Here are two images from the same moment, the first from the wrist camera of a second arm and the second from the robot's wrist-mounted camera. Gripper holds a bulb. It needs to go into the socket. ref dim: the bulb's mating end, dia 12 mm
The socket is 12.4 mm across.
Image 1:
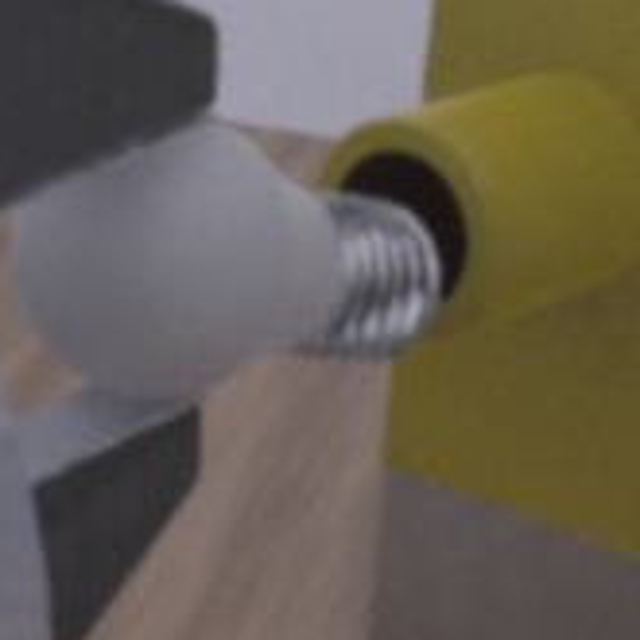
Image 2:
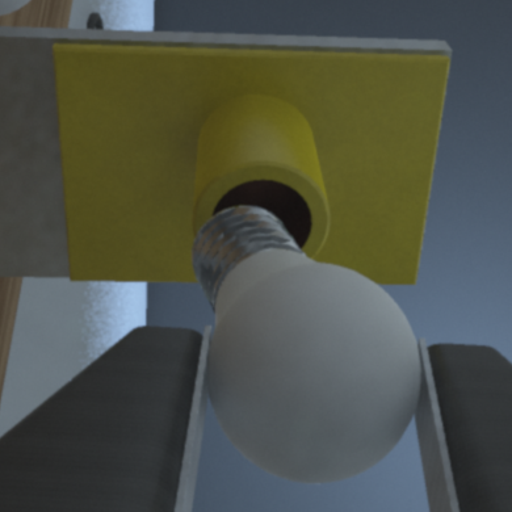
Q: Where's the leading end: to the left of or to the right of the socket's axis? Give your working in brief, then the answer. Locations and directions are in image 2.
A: Leading end at (238, 248), socket at (261, 224)
Gap along the axis ≈ 3.7 mm
Pushed straight in, it lands at (237, 232)
Its miss has a component of 24.2 px to the left
Scale that way ≈ 8.16 px/mm
Offset = 24.2 / 8.16 = 3.0 mm
So: Left
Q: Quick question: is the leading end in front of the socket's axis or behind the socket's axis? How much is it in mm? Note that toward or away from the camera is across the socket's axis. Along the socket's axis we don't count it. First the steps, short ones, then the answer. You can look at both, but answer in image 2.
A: Image 2: leading end at (238, 248), socket at (261, 224)
Image 1: leading end at (377, 283), socket at (399, 232)
Let g be the gap along the axis, d the offset away from image 2's camera, and s the offset to the right in image 2
s ≈ -3.0 mm
In image 2 it looks 2.7 mm out along the axis: 0.51 g + 0.86 d + 0.02 s = 2.7
In image 1 it looks 2.6 mm out along the axis: 0.62 g - 0.71 d - 0.33 s = 2.6
Solving: g = 3.7 mm, d = 1.0 mm
So: 1.0 mm behind
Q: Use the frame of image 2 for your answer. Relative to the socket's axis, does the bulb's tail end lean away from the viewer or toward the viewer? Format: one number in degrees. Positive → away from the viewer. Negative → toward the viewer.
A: -4
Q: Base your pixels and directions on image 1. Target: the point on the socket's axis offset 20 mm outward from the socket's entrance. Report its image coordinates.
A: (228, 285)
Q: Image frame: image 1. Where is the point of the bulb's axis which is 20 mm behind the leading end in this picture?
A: (199, 258)
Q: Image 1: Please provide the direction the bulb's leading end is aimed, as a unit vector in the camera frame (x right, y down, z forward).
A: [0.65, 0.14, 0.75]
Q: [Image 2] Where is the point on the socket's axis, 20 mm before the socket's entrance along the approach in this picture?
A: (269, 326)
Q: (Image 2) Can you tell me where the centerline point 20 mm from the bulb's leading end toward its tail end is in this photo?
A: (295, 341)
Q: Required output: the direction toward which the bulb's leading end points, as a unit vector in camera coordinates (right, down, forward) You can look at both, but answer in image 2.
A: [-0.32, -0.37, 0.87]
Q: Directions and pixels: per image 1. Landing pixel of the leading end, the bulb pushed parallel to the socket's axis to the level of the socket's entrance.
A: (408, 273)
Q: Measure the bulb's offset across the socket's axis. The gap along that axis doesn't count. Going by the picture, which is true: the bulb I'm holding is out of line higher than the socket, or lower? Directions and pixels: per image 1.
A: lower
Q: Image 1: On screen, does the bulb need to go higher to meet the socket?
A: Yes
